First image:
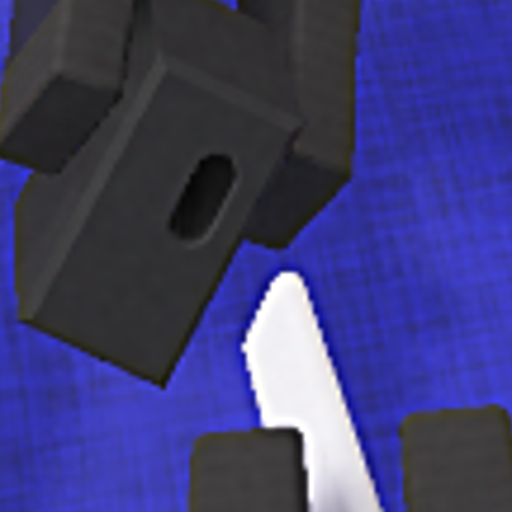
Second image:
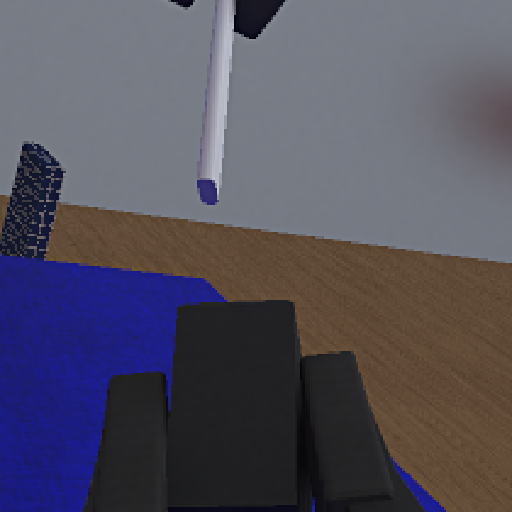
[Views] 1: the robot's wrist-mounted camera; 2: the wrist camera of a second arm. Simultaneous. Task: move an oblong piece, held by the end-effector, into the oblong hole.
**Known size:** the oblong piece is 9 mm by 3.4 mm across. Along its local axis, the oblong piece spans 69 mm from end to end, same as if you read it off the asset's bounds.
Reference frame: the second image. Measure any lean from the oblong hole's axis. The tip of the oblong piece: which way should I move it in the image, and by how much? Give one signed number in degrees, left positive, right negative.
-2°
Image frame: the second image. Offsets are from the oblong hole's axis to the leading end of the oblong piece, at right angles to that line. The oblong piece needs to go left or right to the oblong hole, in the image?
Right
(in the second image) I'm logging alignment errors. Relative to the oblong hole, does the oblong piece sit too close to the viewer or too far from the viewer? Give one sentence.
It sits too close to the viewer.
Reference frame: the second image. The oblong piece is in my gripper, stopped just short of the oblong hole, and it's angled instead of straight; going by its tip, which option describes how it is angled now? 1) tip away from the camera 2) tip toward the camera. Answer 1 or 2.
1
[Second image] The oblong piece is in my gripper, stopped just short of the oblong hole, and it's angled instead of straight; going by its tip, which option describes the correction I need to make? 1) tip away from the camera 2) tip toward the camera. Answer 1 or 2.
2
